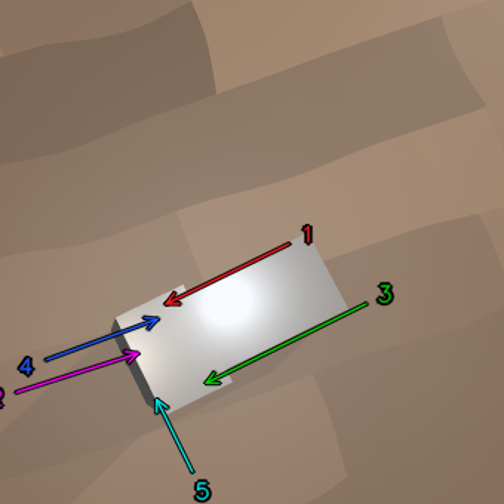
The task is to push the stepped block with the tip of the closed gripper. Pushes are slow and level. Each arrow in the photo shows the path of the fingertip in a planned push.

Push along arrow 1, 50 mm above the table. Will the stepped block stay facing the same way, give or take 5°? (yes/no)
no
